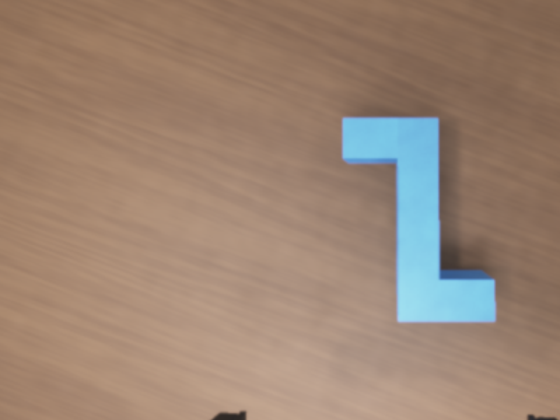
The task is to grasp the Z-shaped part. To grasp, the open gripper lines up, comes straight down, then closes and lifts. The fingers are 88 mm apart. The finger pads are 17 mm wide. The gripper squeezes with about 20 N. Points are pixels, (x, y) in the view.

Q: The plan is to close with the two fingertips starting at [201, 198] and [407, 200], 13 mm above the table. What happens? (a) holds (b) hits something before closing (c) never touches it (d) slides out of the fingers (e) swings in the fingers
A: b
